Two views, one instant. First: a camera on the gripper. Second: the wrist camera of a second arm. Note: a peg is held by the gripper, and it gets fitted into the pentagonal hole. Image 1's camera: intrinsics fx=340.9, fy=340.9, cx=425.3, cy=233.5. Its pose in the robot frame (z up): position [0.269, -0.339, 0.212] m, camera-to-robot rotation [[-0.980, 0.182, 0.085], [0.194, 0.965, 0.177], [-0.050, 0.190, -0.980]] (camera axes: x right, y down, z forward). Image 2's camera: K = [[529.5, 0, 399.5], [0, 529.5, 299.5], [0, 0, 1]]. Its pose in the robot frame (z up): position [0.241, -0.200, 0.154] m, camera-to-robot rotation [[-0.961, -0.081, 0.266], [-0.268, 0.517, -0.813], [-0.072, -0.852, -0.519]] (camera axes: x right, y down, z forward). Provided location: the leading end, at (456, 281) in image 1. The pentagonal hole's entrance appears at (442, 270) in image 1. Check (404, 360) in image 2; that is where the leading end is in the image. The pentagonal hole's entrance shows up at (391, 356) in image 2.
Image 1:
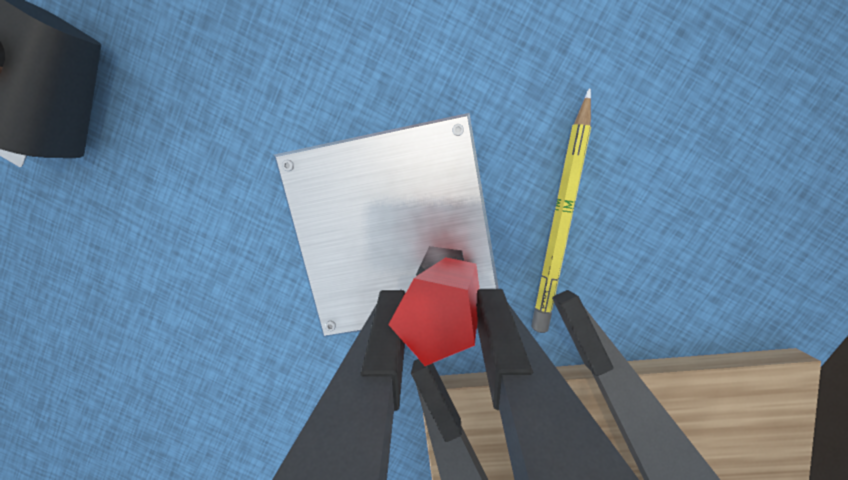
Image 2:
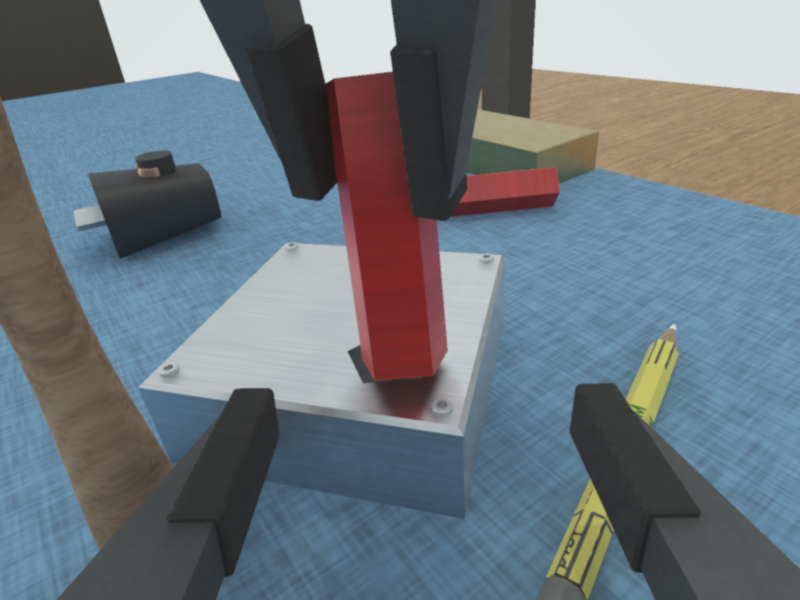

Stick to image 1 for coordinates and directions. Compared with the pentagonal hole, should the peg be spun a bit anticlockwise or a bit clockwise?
anticlockwise
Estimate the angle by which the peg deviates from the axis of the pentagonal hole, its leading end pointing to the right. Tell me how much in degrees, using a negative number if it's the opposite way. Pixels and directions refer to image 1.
7
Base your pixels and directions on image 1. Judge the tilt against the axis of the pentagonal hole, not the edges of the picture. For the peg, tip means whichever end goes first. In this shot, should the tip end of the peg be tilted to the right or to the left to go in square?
It should be tilted to the left.
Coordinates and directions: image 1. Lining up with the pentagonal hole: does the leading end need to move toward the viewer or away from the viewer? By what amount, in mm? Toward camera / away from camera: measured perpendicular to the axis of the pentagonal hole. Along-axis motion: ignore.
4 mm toward
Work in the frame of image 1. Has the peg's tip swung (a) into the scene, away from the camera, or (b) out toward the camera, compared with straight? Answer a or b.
a
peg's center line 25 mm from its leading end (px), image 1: (450, 292)
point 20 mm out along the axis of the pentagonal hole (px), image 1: (442, 286)
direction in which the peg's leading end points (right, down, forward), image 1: [0.18, -0.01, 0.98]
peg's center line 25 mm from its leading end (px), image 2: (392, 257)
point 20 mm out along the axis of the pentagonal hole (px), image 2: (384, 286)
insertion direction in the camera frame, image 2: [0.07, 0.85, 0.52]
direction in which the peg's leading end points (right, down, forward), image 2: [0.11, 0.94, 0.32]
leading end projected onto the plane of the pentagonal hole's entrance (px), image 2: (405, 371)
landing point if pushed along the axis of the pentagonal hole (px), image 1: (456, 279)
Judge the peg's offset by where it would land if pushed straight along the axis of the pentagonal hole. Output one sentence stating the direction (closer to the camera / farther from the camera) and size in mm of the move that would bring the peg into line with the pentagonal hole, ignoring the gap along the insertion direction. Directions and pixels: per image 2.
Move it 6 mm farther from the camera.
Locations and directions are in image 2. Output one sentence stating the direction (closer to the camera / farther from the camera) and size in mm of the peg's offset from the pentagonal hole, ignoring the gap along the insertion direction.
The peg is 6 mm closer to the camera.
